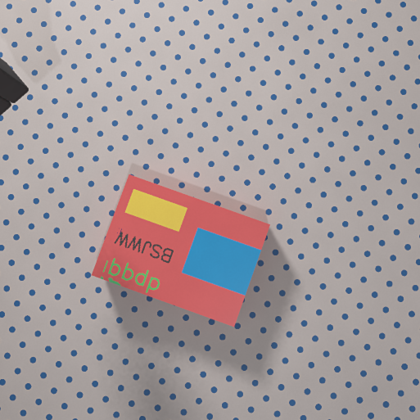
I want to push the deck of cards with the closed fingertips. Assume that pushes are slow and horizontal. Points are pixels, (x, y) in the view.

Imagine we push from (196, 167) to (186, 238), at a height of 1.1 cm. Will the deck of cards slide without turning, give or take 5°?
Yes
